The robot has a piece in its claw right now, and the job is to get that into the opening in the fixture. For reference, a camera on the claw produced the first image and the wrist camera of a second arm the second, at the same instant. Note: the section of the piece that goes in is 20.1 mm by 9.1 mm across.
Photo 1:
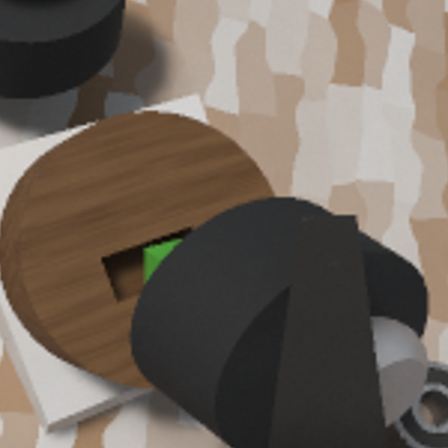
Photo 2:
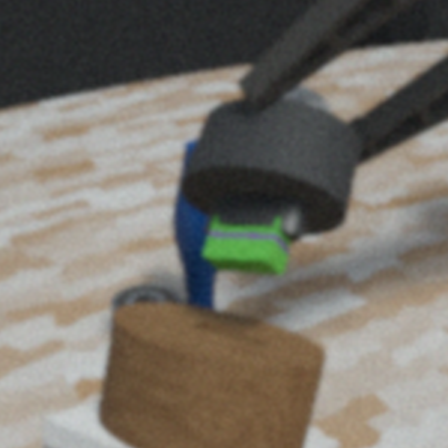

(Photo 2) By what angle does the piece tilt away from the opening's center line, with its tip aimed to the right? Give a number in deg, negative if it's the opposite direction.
-4

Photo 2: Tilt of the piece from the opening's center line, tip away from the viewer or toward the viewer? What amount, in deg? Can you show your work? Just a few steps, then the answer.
If it were straight, the piece would be seen about 82° from end-on
It's seen about 111° from end-on
Its tail end leans 111 - 82 = 29° away from the viewer, so its tip points toward the viewer
Answer: toward, 29 deg

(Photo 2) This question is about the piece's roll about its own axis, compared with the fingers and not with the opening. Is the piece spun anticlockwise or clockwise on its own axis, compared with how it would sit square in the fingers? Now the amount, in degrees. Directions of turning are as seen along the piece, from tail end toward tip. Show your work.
Across its tip, its midline runs from (211, 264) to (274, 268)
Square in the fingers, that would run from (209, 262) to (275, 270)
So it's rolled about 8° clockwise
Answer: clockwise, 8 deg

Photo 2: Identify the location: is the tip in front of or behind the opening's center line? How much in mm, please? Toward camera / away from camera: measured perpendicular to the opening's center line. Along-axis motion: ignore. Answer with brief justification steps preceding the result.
Photo 2: tip at (242, 266), opening at (232, 334)
Photo 1: tip at (187, 257), opening at (155, 263)
Let g be the gap along the axis, d the offset away from photo 2's camera, and s the offset to the right in photo 2
s ≈ -1.0 mm
In photo 2 it looks 18.2 mm out along the axis: 0.97 g + 0.22 d = 18.2
In photo 1 it looks -1.0 mm across the axis (down is positive): 0.76 d + 0.65 s = -1.0
Solving: g = 18.9 mm, d = -0.5 mm
Answer: in front, 0.5 mm

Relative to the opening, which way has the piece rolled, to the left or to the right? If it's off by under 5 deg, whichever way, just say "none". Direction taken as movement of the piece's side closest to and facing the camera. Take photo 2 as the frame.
left

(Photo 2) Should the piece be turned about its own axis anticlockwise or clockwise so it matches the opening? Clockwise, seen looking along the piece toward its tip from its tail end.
anticlockwise

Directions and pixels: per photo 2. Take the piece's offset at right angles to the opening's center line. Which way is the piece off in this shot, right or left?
It's off to the left.

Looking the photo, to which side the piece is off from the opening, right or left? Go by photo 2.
Left
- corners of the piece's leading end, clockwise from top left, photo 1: (144, 248), (228, 226), (226, 265), (144, 289)
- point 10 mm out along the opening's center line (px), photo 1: (170, 263)
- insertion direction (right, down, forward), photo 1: [-0.47, -0.08, 0.88]
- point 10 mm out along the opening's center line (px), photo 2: (239, 298)
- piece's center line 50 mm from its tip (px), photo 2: (288, 111)
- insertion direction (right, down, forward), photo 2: [-0.19, 0.94, 0.29]
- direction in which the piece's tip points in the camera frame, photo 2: [-0.28, 0.94, -0.22]
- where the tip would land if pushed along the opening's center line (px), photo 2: (228, 334)
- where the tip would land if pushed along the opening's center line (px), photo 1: (157, 259)
